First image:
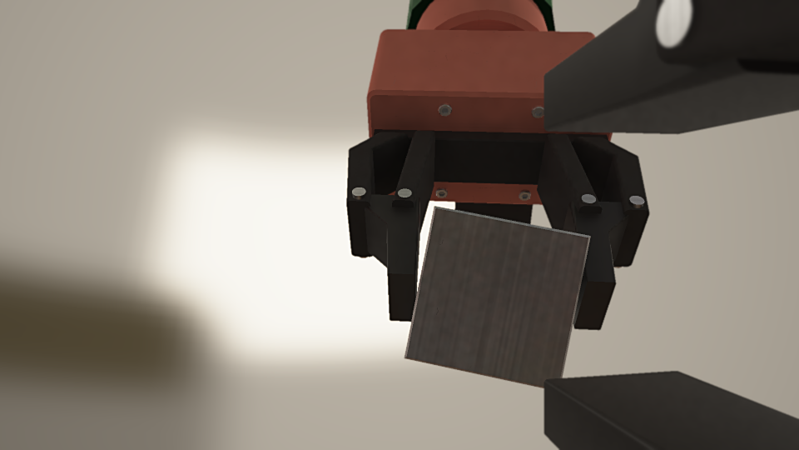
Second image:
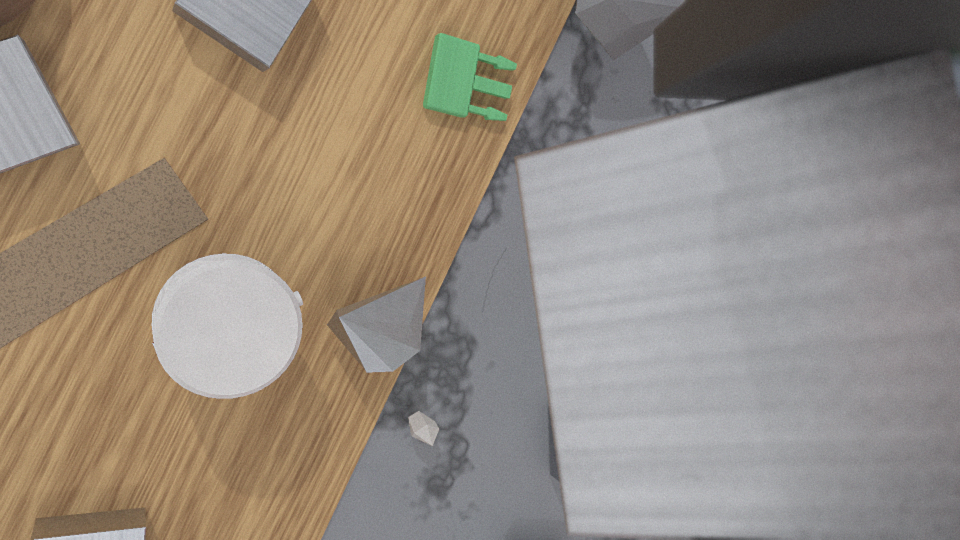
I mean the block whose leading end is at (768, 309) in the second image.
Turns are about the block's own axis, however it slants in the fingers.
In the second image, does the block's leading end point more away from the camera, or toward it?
away

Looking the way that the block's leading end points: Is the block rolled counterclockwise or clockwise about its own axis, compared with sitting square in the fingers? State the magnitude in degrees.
9° counterclockwise
